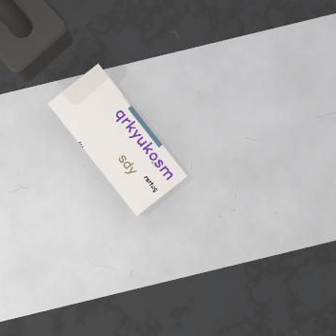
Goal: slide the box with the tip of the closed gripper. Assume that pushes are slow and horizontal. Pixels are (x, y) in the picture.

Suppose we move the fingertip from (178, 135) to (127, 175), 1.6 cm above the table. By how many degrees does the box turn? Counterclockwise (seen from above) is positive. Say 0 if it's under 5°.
-39
